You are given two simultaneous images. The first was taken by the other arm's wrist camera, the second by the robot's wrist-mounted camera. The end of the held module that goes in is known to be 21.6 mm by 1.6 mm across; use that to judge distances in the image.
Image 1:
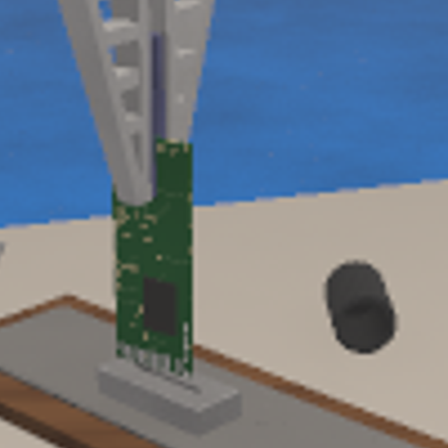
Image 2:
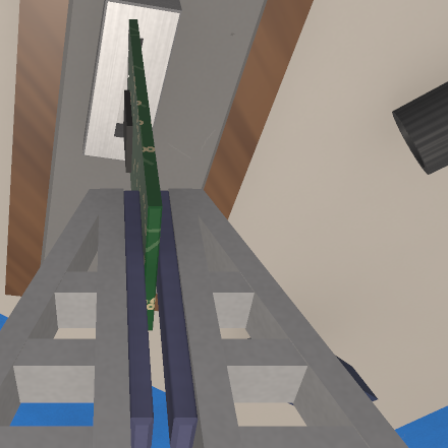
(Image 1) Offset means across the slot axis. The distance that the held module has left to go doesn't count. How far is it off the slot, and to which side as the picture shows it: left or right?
2.9 mm to the left
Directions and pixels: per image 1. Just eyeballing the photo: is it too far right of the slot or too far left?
It's too far left.
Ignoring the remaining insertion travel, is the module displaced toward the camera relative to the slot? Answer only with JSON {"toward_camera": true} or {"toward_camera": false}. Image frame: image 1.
{"toward_camera": false}
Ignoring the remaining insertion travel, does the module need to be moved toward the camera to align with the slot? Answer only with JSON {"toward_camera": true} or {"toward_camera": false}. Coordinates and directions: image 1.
{"toward_camera": true}
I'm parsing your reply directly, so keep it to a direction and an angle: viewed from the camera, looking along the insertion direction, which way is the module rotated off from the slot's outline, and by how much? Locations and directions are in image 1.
counterclockwise 9.1°
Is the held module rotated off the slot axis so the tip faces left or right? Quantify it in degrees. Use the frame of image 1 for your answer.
left, 0.6°
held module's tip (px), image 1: (154, 366)
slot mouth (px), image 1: (167, 377)
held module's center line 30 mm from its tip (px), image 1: (152, 245)
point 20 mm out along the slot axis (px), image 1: (165, 298)
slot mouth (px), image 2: (127, 90)
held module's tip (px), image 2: (131, 74)
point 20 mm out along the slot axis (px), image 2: (130, 144)
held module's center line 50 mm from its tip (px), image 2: (148, 248)
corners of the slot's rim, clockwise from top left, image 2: (132, 36), (143, 38), (123, 137), (113, 136)
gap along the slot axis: 1.6 mm
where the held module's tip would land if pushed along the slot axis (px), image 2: (131, 71)
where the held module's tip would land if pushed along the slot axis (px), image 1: (154, 372)
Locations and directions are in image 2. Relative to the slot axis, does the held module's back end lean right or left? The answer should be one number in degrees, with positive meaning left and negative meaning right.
-0.9
